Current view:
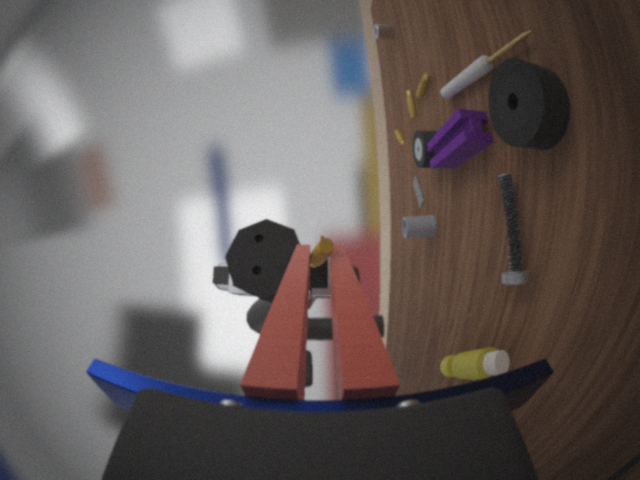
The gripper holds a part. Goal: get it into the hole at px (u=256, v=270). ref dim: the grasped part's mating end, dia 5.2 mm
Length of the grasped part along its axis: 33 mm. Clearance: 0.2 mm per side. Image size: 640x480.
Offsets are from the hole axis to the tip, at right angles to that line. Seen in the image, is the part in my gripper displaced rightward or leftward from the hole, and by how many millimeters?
Rightward, 33.3 mm
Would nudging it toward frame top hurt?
Yes
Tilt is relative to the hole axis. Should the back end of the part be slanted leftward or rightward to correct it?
It should be slanted leftward.
